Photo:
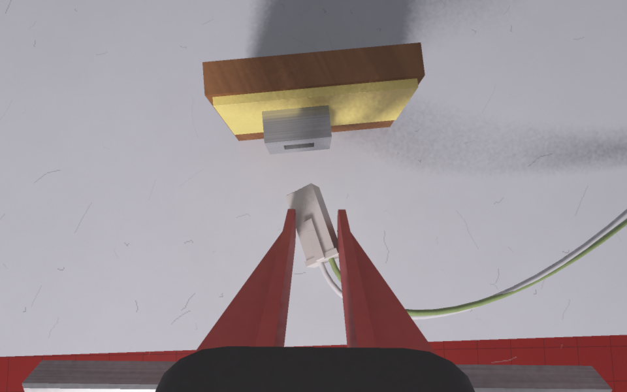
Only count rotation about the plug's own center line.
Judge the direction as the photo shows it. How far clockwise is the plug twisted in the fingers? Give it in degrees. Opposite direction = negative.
-26
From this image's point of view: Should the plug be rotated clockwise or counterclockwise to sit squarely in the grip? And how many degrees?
Clockwise, 26 degrees
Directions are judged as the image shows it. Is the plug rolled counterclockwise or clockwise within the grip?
Counterclockwise
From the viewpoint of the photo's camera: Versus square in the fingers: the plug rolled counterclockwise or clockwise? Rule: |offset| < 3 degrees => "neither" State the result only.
Counterclockwise
